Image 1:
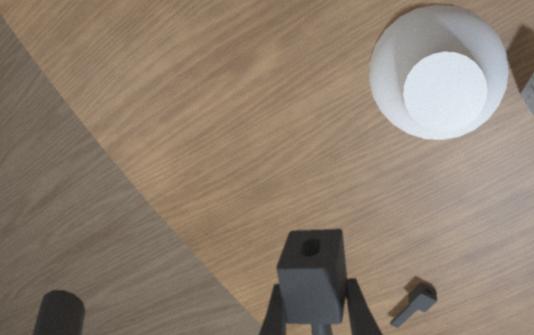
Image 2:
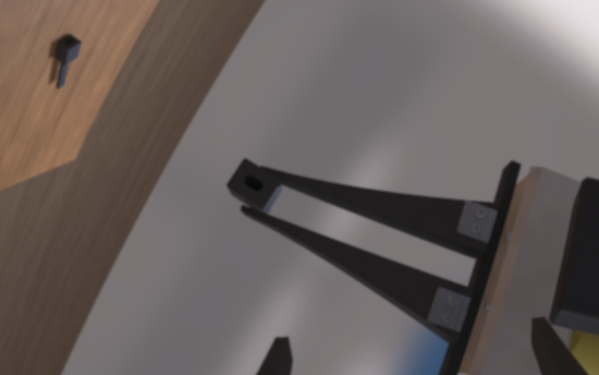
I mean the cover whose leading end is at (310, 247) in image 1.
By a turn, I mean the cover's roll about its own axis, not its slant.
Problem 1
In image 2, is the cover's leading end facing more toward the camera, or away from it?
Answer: Toward
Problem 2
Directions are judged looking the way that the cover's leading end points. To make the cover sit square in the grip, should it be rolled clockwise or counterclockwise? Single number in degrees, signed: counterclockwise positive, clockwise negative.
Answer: -10
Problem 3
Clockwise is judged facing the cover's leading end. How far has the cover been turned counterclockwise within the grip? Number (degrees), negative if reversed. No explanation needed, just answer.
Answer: -10
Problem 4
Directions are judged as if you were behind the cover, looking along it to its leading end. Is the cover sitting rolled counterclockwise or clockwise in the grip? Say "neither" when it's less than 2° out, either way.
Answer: Counterclockwise
